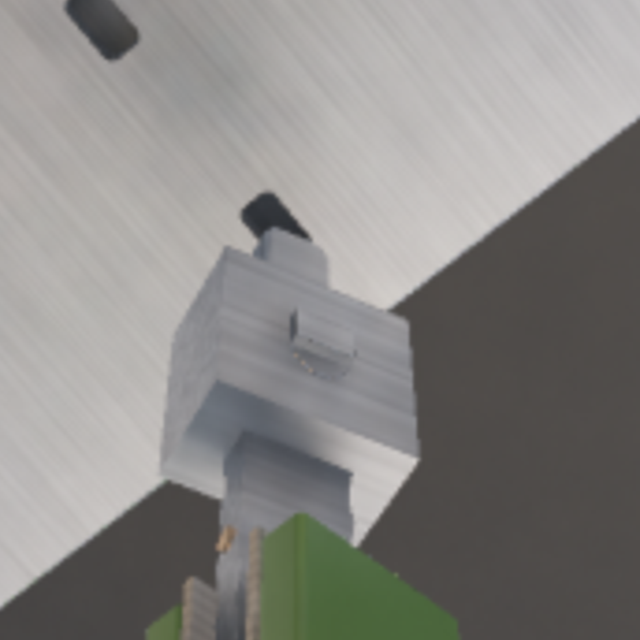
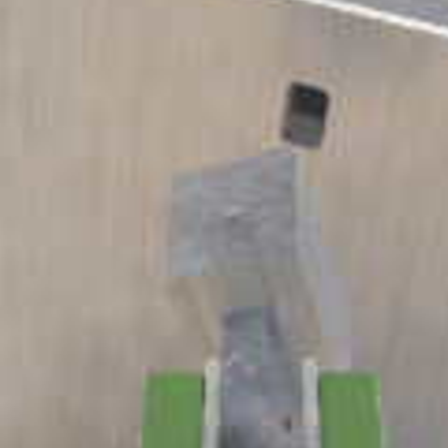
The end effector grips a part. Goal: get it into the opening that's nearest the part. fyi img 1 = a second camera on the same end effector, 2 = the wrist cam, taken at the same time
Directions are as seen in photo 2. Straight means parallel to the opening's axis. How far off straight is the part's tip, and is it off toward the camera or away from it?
16°, away from the camera
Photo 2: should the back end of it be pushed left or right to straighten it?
left
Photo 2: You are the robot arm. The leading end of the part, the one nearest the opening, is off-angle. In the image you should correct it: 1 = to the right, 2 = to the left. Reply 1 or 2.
1
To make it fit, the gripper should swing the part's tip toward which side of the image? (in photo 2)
Right
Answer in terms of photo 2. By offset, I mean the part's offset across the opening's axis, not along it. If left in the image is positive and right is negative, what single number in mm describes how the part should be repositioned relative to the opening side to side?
-1.7 mm
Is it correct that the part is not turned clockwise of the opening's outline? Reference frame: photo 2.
Yes
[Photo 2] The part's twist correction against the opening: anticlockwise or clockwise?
The twist correction is clockwise.
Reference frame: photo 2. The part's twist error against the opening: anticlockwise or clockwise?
The twist error is anticlockwise.
